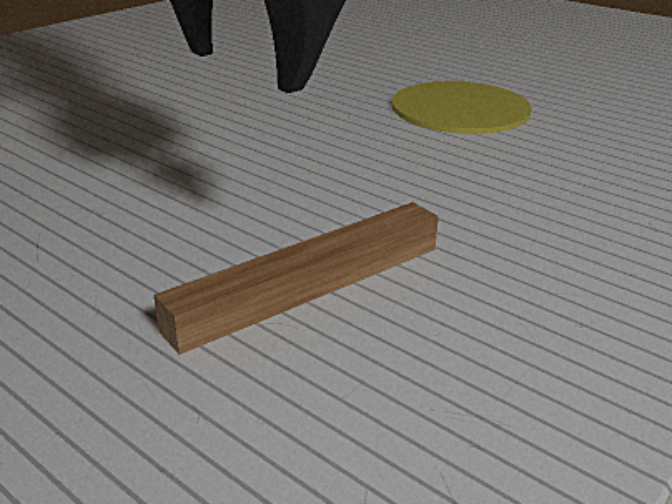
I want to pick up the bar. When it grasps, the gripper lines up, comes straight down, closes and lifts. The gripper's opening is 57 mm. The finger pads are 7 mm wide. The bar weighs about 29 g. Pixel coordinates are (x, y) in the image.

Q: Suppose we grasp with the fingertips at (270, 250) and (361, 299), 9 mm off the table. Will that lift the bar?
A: Yes.
